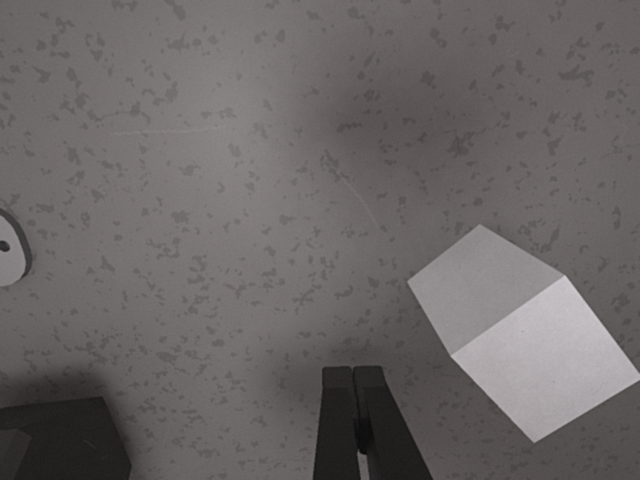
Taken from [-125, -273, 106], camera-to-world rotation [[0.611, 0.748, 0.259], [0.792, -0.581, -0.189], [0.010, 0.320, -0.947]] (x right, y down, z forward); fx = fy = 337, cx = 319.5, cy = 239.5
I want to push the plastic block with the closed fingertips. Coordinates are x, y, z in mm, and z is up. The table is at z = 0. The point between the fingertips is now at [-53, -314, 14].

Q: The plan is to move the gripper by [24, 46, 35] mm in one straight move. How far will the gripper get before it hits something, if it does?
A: About 34 mm

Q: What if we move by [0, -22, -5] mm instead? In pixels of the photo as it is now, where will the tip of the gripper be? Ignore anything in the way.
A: [301, 403]
